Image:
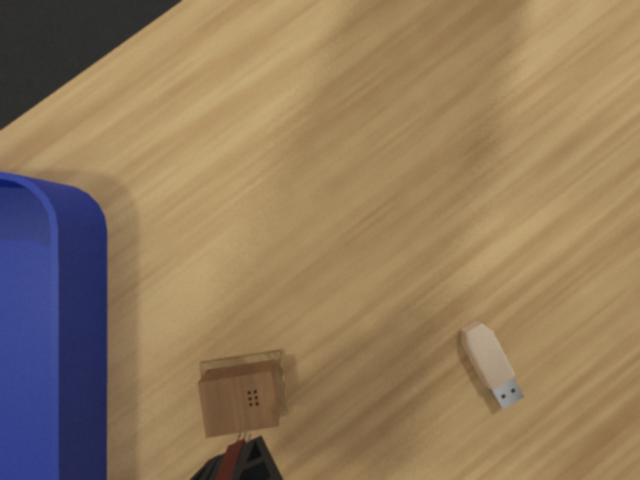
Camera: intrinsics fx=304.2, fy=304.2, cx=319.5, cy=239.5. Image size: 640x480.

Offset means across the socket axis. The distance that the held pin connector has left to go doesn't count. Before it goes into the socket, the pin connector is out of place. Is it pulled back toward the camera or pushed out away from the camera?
Pushed out

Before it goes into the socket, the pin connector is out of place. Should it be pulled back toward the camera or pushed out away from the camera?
Pulled back

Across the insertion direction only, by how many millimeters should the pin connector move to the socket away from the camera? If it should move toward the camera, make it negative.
-4.4 mm

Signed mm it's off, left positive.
-1.8 mm

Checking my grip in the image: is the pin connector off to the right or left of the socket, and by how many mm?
Right, 1.8 mm

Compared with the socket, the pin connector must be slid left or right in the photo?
Left

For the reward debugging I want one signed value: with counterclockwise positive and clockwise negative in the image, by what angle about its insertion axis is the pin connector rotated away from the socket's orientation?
18°

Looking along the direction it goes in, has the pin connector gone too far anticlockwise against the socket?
Yes

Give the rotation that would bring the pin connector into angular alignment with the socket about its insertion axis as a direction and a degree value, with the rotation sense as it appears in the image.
clockwise 18 deg
